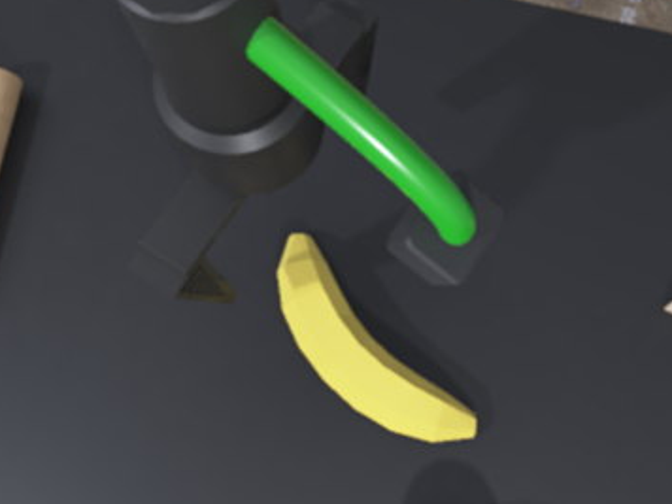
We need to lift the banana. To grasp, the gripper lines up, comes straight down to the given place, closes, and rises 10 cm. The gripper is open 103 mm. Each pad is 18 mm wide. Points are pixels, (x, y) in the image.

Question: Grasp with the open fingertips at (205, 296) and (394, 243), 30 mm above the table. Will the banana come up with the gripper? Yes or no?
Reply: No
